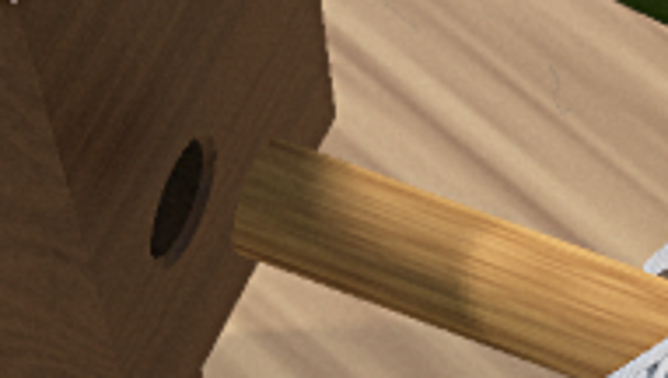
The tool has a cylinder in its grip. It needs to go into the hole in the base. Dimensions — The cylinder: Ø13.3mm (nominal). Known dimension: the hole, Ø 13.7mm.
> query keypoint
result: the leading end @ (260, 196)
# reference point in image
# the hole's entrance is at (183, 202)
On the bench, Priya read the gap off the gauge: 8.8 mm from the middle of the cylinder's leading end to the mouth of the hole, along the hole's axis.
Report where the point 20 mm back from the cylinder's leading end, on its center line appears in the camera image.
(430, 259)
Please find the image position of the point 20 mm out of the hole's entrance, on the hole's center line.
(351, 264)
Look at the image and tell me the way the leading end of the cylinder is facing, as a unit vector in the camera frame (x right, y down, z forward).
[-0.93, -0.35, 0.13]
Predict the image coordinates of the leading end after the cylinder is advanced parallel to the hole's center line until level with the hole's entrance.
(186, 168)
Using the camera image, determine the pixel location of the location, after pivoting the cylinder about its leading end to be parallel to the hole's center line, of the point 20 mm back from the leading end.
(430, 259)
